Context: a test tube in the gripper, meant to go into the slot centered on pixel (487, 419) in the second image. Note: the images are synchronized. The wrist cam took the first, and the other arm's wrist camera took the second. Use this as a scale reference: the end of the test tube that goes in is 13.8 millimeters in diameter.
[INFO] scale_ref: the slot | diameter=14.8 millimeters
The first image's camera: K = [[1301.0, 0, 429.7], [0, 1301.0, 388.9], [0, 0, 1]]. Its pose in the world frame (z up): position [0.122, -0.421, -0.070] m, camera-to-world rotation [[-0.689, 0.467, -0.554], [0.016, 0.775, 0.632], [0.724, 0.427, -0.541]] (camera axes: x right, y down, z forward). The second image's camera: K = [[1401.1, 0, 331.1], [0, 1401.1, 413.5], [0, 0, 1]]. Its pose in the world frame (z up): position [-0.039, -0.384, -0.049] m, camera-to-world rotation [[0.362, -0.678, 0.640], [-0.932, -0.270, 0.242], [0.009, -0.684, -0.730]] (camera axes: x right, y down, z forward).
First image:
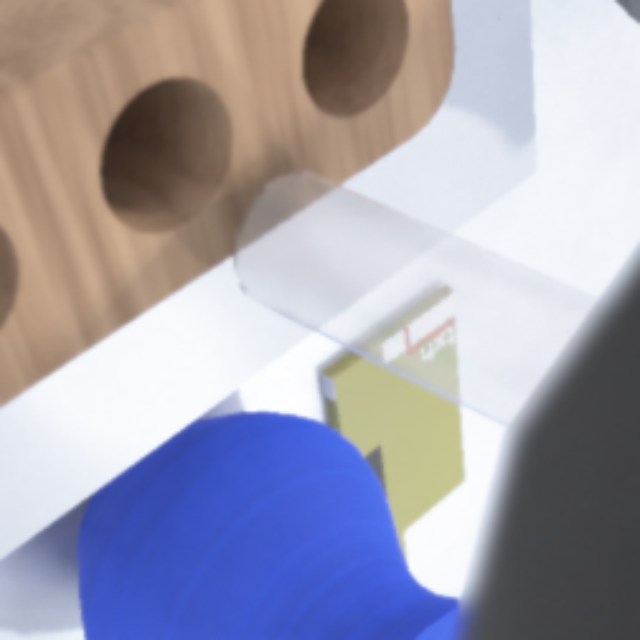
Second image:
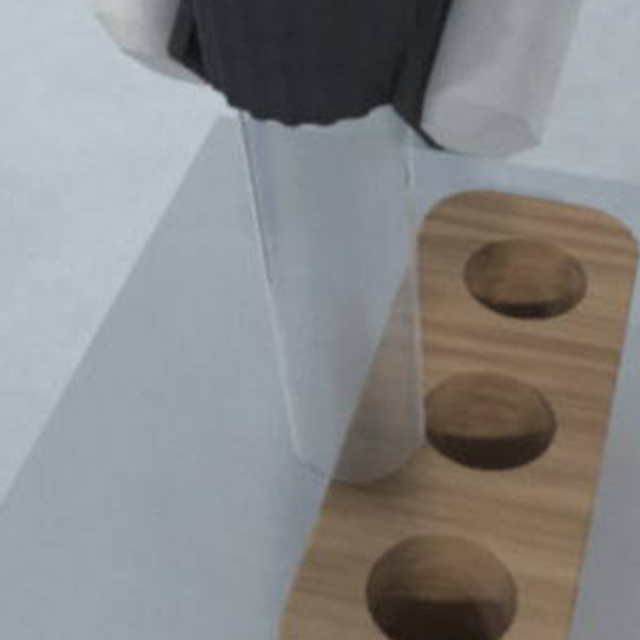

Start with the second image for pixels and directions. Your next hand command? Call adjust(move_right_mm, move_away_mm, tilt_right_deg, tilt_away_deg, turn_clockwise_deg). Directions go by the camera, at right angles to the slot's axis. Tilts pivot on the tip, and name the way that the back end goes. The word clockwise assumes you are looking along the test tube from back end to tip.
adjust(13.5, 5.9, 5, 6, 0)

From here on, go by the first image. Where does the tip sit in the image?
(276, 234)

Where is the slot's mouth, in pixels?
(168, 157)

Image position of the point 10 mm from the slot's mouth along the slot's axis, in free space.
(240, 195)

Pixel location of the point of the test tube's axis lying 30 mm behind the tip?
(531, 353)

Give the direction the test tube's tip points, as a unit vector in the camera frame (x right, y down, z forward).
[-0.81, -0.40, 0.44]

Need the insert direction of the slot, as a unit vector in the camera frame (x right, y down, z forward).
[-0.72, -0.43, 0.54]

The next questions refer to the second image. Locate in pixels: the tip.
(358, 433)

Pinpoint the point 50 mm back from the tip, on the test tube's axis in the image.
(315, 42)

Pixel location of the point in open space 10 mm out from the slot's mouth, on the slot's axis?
(496, 353)

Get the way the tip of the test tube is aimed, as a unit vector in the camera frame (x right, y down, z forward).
[0.08, 0.61, 0.79]

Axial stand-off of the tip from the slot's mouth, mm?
2.6 mm

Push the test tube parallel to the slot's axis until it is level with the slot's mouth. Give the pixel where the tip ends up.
(358, 449)

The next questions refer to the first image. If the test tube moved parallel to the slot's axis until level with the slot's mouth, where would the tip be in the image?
(259, 225)
